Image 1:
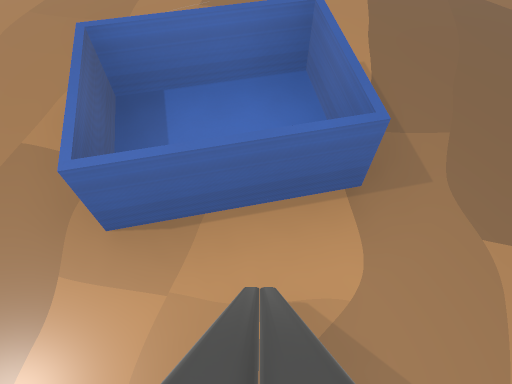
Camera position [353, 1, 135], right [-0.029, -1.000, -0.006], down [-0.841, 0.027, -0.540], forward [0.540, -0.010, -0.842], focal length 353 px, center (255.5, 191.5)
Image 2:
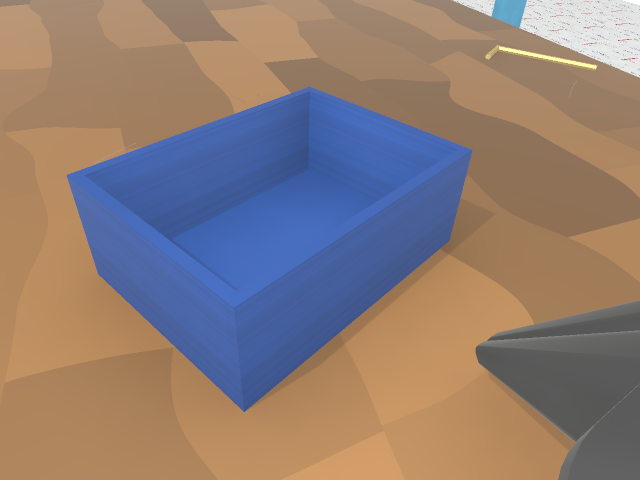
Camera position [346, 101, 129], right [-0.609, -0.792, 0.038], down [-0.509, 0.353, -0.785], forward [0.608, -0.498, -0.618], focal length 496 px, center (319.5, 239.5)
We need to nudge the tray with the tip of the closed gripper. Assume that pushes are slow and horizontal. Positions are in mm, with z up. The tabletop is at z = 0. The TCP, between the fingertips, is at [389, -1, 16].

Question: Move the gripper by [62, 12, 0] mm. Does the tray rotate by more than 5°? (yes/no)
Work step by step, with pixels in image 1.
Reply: The push goes from [259, 292] to [227, 151].
In image 1, it goes mostly up.
The center of mass is at [221, 113].
The push's line passes through the center of mass.
Pushing up, through the center of mass, slides it with almost no turn.
Answer: no
